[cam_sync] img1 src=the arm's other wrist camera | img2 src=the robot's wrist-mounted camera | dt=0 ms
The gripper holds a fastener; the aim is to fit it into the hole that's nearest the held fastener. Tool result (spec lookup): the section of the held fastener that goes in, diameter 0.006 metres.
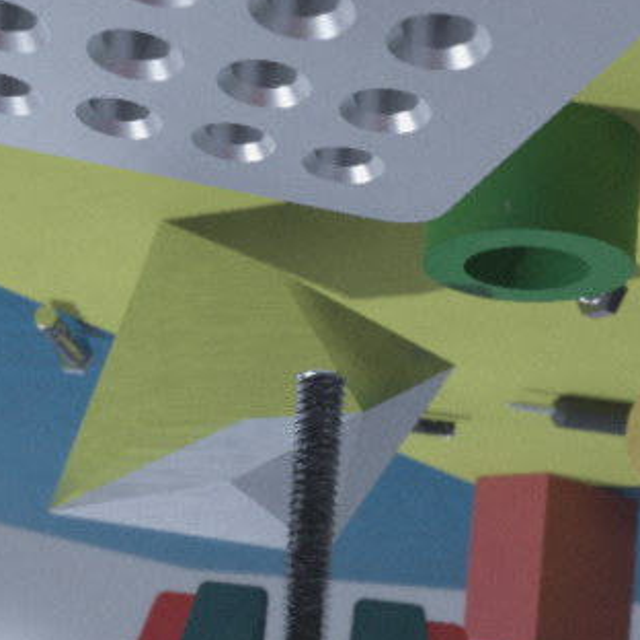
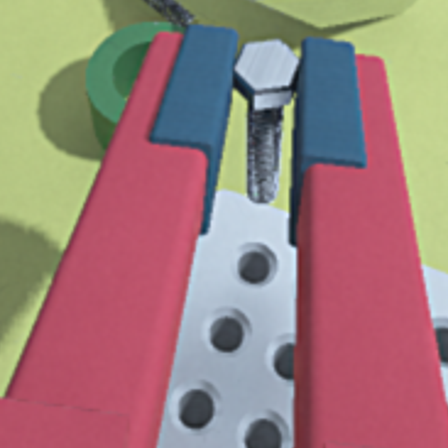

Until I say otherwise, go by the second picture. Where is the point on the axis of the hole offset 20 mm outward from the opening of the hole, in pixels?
[259, 218]
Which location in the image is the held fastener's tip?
[262, 190]
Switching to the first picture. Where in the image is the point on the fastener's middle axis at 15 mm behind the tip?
[313, 504]
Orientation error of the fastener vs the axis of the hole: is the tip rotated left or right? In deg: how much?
1.8° left
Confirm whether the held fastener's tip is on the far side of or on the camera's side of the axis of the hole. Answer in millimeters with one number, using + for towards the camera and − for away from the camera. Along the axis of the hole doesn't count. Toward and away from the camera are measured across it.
-4
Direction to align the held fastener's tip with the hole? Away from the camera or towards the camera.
towards
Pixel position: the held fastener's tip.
[322, 375]
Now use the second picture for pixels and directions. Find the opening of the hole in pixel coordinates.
[254, 264]
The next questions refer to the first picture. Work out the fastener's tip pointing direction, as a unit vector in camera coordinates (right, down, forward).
[0.07, -0.99, 0.12]
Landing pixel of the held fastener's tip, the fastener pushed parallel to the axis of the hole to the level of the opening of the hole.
[341, 178]
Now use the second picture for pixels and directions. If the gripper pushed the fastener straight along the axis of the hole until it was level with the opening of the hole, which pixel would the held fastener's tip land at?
[256, 247]
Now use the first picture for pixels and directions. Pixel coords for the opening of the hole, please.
[343, 165]
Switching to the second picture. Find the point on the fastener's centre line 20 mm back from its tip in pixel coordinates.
[264, 132]
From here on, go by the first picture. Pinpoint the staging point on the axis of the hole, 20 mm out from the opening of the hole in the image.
[325, 335]
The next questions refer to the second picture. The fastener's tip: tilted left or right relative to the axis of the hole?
right
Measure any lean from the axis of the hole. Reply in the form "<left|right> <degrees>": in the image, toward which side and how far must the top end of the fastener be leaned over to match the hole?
right 1.8
